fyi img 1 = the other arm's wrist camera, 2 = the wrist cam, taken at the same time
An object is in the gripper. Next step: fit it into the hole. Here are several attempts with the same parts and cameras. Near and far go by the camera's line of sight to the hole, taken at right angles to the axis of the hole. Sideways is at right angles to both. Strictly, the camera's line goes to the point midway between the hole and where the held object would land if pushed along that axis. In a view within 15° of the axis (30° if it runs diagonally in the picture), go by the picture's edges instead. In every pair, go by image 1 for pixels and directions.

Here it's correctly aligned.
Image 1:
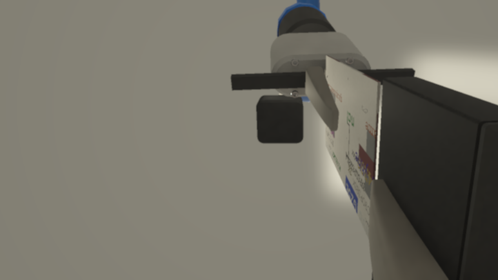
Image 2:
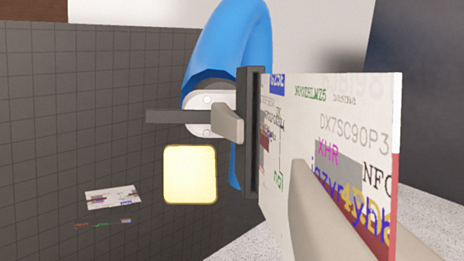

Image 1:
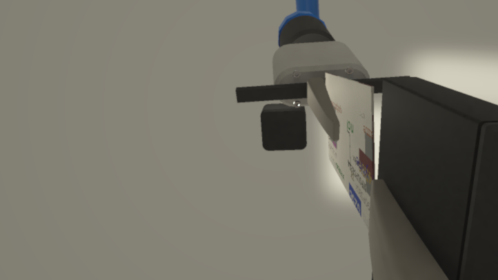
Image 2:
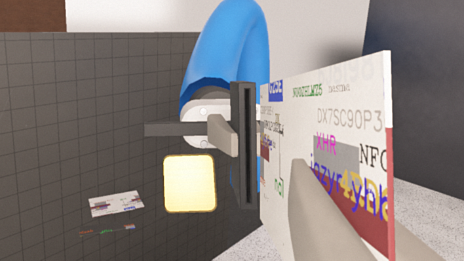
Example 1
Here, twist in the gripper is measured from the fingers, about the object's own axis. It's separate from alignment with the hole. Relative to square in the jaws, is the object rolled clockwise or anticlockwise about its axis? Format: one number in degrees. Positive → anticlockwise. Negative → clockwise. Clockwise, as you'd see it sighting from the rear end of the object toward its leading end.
0

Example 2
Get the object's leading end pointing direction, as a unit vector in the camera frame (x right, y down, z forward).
[0.02, 0.16, -0.99]

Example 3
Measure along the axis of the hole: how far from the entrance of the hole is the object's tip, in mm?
20.5 mm

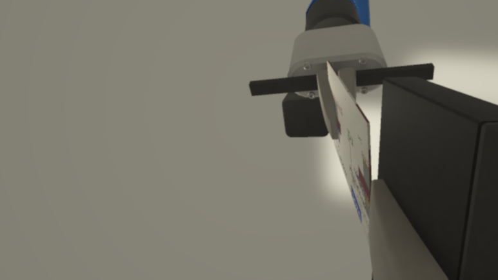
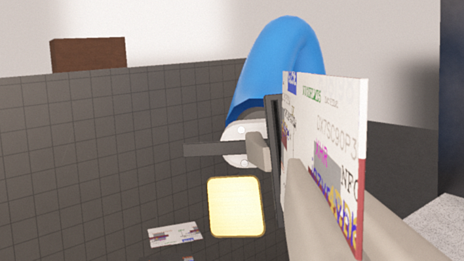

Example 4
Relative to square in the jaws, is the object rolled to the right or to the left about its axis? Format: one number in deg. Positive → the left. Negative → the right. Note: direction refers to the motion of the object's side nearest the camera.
-1

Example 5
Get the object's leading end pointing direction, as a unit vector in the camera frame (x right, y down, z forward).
[-0.01, 0.36, -0.93]

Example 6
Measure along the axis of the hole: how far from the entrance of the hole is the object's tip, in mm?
18.5 mm

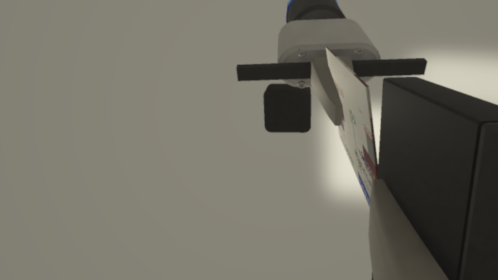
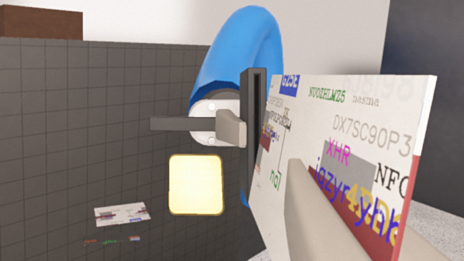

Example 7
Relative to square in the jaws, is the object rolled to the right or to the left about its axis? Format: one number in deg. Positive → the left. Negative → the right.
9

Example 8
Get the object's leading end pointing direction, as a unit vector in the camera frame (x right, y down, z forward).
[-0.02, 0.31, -0.95]

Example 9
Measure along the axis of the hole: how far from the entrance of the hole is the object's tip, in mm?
11.4 mm

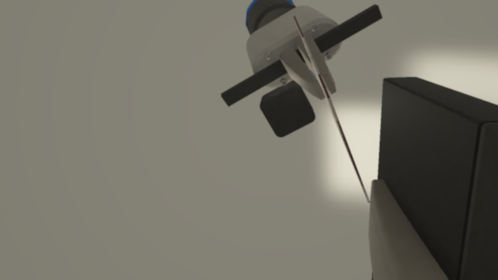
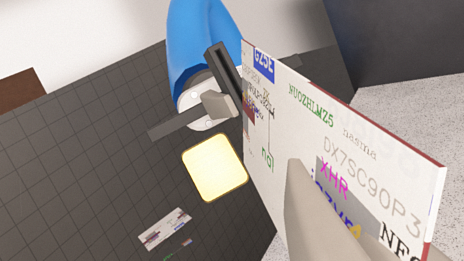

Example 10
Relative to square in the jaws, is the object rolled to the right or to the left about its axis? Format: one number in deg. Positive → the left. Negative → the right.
-5

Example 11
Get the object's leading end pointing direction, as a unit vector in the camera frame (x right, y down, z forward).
[0.08, 0.54, -0.84]

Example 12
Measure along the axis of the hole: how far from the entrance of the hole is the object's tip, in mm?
25.5 mm

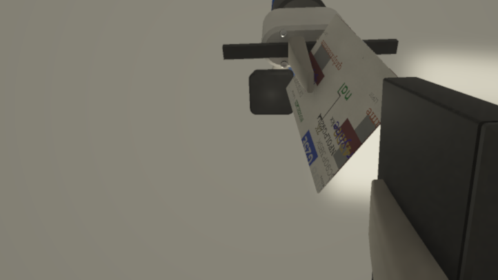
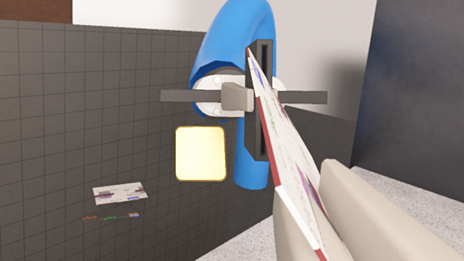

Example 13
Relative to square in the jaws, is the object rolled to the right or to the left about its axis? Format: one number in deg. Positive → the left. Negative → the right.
-32

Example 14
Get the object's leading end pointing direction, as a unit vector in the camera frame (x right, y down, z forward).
[0.12, 0.54, -0.83]

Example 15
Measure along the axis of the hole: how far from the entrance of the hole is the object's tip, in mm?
30.7 mm
